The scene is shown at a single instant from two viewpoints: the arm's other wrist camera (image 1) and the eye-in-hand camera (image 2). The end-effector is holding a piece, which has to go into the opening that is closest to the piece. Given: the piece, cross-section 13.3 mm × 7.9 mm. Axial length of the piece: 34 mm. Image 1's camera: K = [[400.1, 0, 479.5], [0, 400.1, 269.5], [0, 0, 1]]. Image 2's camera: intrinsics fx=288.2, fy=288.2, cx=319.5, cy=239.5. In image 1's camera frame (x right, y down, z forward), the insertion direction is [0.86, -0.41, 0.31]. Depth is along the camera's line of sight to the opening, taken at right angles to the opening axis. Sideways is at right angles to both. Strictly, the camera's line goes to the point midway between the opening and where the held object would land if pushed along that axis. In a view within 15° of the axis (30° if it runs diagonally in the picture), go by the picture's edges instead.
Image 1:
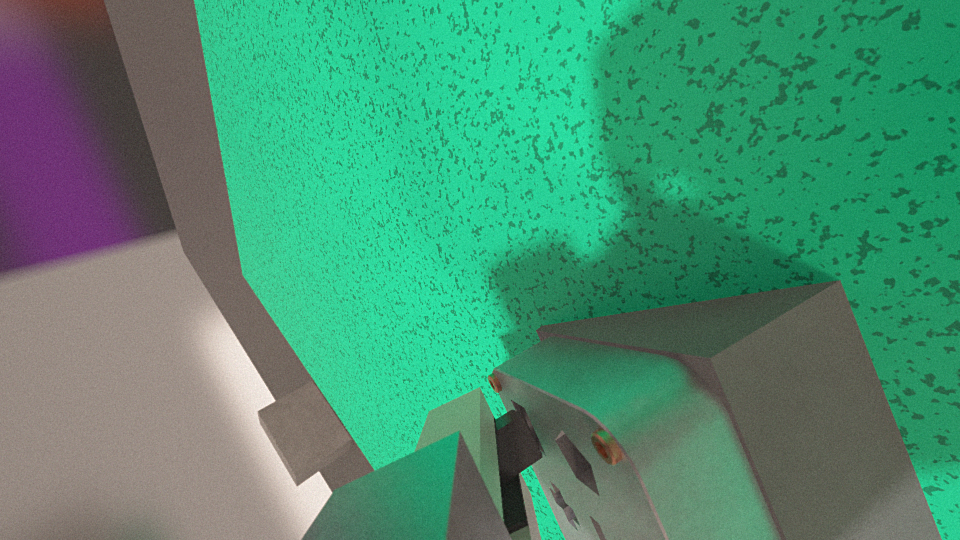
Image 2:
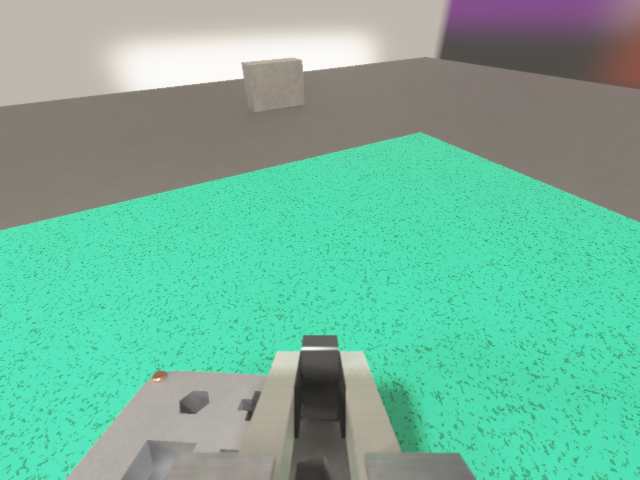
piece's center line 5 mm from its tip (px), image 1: [513, 441]
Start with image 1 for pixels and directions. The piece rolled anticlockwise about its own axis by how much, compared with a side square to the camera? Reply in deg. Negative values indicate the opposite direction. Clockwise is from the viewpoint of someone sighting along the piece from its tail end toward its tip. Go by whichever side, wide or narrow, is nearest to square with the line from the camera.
-23
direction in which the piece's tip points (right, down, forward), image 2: [0.00, 0.95, 0.31]
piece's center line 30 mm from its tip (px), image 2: [320, 349]
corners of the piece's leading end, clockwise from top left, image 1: [514, 410], [523, 415], [542, 454], [532, 447]
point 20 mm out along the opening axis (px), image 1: [469, 464]
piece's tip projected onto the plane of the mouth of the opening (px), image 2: [320, 413]
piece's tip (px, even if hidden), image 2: [320, 411]
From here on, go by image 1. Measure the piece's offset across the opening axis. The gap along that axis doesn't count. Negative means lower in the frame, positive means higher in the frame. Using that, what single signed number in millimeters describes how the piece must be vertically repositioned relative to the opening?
+1.1 mm
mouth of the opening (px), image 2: [320, 408]
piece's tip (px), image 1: [528, 431]
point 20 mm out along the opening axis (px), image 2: [320, 369]
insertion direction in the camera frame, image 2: [0.00, 0.95, 0.31]
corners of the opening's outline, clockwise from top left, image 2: [303, 398], [339, 399], [339, 420], [300, 418]
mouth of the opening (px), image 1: [528, 427]
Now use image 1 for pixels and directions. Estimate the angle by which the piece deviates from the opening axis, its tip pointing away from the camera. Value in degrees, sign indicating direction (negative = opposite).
0
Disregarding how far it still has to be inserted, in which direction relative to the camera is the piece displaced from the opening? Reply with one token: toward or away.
toward
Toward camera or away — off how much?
2.0 mm toward the camera.
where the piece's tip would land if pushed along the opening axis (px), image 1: [531, 429]
